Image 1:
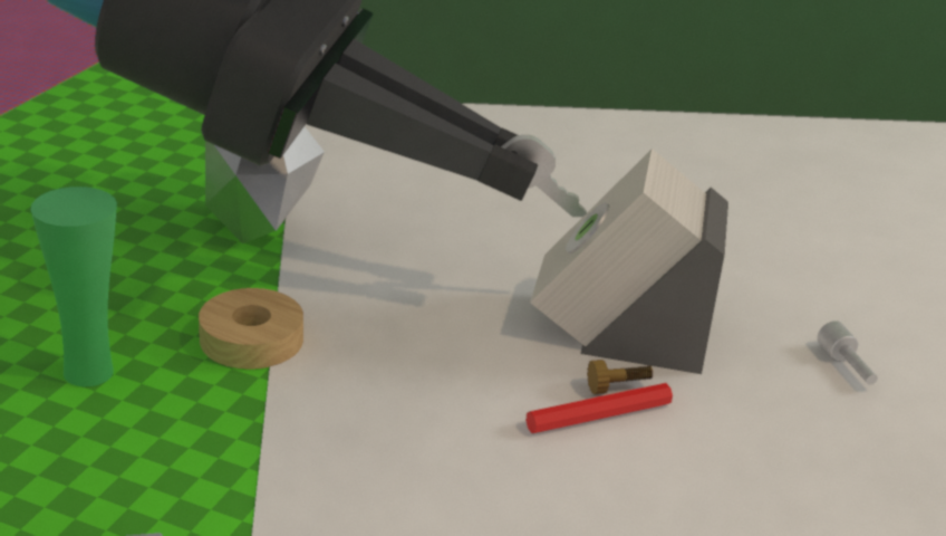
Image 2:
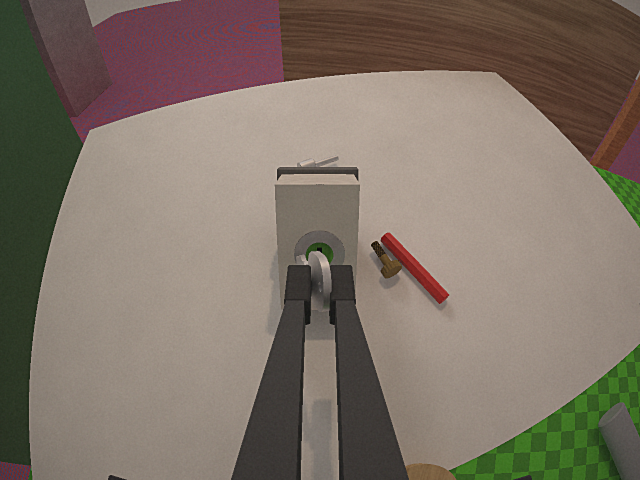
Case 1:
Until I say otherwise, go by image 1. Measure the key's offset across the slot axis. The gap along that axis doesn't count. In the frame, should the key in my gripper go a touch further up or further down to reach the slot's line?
down
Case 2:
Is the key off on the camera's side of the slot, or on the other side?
the other side
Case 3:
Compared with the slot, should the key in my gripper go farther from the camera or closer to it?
It should go closer to the camera.
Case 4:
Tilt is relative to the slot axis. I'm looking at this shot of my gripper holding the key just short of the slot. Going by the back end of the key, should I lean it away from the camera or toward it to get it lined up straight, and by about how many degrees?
Away from the camera, 19°
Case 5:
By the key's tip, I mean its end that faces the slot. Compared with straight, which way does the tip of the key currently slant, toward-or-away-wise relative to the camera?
Away from the camera
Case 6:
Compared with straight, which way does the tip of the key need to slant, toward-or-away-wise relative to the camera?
Toward the camera
